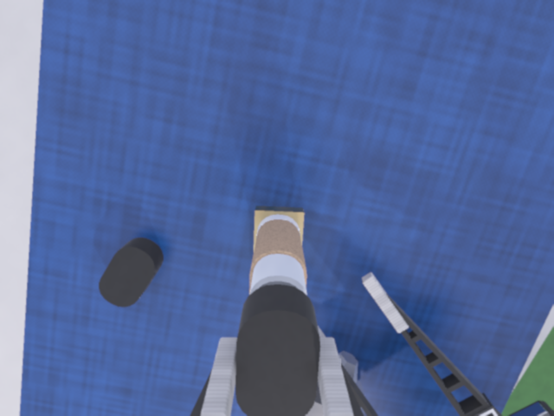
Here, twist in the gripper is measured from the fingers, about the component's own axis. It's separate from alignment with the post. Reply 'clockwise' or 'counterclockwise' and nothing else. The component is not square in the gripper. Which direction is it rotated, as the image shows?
clockwise

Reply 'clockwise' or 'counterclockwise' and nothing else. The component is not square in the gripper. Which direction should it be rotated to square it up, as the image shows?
counterclockwise
